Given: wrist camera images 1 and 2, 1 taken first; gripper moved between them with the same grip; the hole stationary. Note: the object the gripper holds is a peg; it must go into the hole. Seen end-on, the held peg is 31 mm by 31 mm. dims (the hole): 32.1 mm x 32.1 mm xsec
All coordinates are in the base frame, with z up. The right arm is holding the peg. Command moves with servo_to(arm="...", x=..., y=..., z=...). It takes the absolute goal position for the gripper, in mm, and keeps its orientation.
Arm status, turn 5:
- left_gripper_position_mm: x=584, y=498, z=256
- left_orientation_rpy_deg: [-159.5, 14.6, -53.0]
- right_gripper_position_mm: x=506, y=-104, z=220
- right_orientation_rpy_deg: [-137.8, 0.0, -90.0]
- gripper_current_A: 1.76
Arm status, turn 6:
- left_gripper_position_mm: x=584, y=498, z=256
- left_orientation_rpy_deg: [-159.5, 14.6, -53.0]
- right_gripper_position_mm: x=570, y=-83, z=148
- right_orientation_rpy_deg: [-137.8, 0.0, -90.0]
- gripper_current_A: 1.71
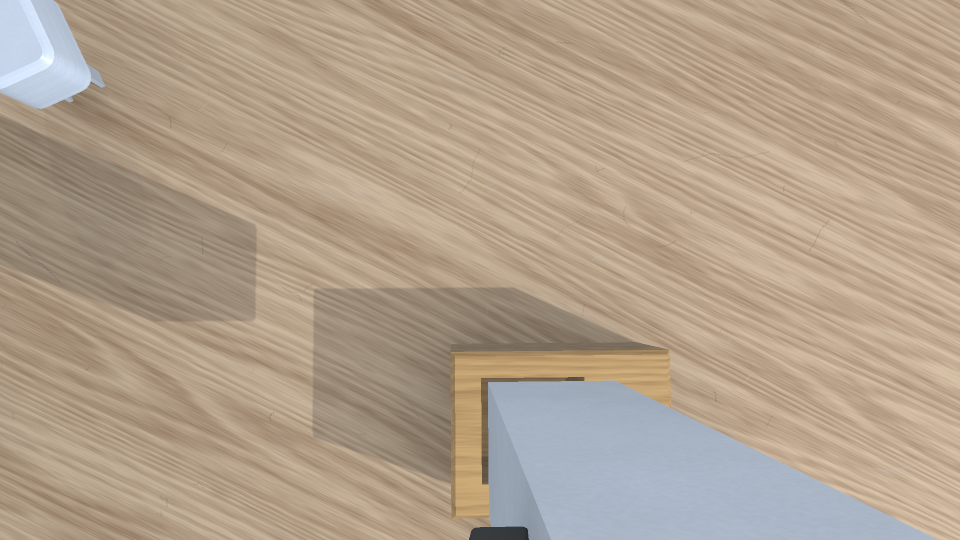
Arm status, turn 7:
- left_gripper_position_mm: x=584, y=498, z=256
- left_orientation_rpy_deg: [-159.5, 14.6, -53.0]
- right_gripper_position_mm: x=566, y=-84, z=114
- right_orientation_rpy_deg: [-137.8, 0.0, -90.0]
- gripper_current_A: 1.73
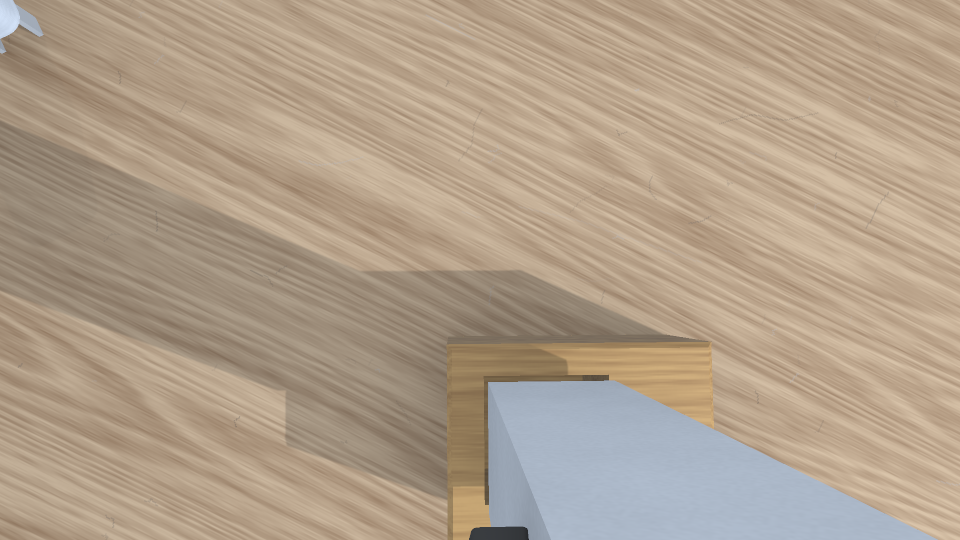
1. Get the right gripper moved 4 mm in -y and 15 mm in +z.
servo_to(arm="right", x=566, y=-88, z=129)
